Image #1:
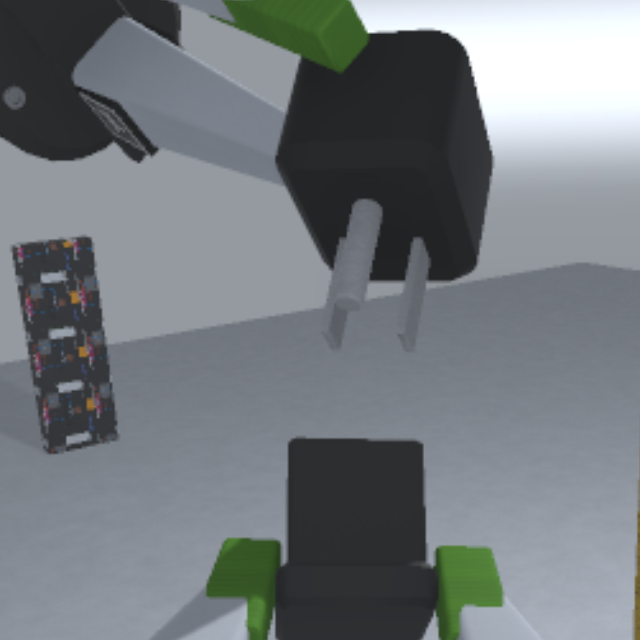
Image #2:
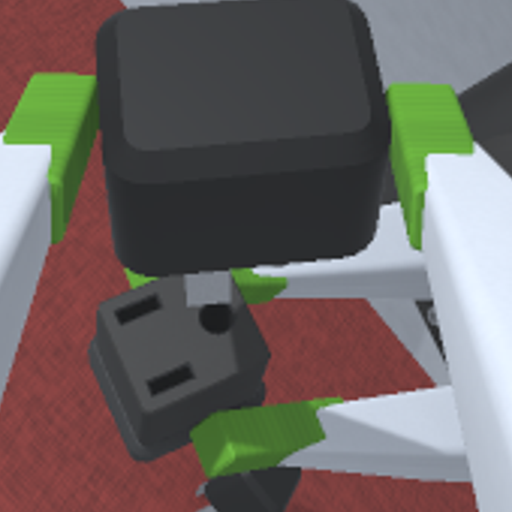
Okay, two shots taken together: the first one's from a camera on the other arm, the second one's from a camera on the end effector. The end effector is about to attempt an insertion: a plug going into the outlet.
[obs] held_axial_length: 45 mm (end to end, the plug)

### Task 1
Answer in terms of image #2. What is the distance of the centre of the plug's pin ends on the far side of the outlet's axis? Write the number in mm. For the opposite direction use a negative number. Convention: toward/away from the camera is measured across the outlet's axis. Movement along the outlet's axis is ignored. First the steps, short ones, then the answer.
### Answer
Image #2: tip at (238, 260), outlet at (184, 331)
Image #1: tip at (358, 325), outlet at (352, 467)
Let g be the gap along the axis, d the offset away from image #2's camera, and s the offset to the right in image #2
s ≈ 6.0 mm
In image #2 it looks 11.5 mm out along the axis: 0.32 g + 0.95 d - 0.04 s = 11.5
In image #1 it looks 22.4 mm out along the axis: 0.92 g + 0.21 d + 0.33 s = 22.4
Solving: g = 21.0 mm, d = 5.3 mm
So: 5.3

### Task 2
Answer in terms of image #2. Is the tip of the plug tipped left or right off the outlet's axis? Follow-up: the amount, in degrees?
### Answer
right, 6 deg

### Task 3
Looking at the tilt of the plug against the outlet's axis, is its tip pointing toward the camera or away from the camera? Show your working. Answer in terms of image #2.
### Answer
Tip at (238, 260)
30 mm back along its center line: (240, 142)
If it were straight, that would be at (259, 175)
The difference has a component of 30.0 px away from the camera
At about 6.83 px/mm, that's 30.0 / 6.83 = 4.4 mm
Its rear end leans asin(4.4 / 30) = 8° that way, so its tip points toward the camera
So: toward

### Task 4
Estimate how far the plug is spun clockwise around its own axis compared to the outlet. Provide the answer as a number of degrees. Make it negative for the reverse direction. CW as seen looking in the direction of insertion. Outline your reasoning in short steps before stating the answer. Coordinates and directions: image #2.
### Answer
Across its tip, its midline runs from (183, 265) to (292, 254)
Matched to the outlet, that would run from (188, 281) to (287, 239)
So it's rolled about 20° clockwise
So: 20
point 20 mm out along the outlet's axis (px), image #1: (351, 355)
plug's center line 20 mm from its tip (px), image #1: (379, 221)
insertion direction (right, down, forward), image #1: [0.03, 0.94, -0.35]
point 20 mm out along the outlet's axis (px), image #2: (191, 287)
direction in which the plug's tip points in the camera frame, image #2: [-0.05, 0.63, 0.77]
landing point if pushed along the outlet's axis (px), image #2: (226, 308)
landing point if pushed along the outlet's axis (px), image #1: (359, 447)
